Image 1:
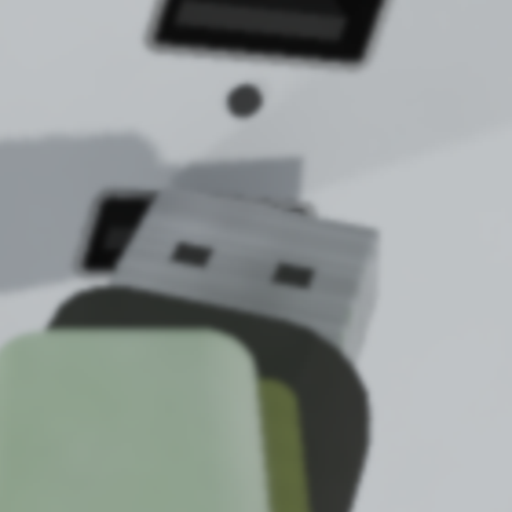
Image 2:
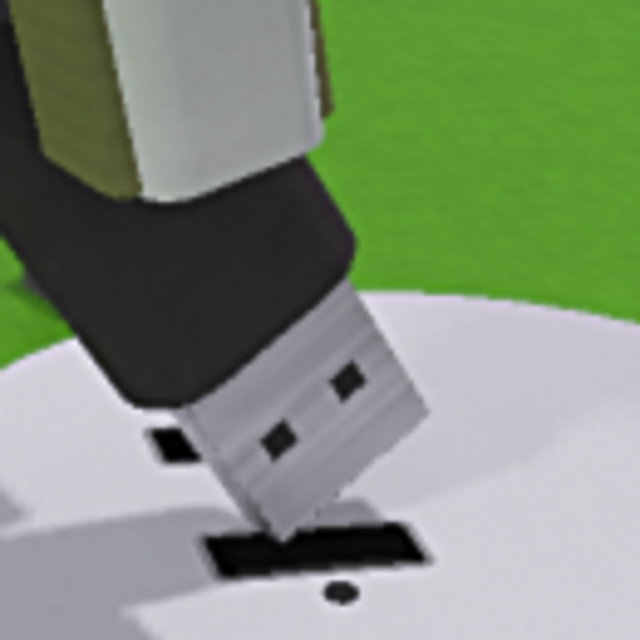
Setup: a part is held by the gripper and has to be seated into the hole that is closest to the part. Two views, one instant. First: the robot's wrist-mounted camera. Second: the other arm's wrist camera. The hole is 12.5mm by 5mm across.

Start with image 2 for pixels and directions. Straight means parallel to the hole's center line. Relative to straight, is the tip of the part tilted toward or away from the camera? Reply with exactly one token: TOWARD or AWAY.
AWAY
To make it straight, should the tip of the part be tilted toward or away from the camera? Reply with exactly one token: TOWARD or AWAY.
TOWARD
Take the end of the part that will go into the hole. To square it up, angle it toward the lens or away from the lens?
Toward the lens
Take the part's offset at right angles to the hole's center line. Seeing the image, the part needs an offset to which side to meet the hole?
The left
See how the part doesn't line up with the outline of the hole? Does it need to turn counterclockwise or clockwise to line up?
clockwise
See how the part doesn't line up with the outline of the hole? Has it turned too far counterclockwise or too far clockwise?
counterclockwise
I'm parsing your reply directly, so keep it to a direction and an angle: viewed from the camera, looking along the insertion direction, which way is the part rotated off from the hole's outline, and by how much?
counterclockwise 16°
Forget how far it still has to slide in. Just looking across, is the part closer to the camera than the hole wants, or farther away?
farther away
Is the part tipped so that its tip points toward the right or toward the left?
Its tip points toward the right.
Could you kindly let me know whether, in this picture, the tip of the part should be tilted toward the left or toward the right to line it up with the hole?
The tip should be tilted toward the left.
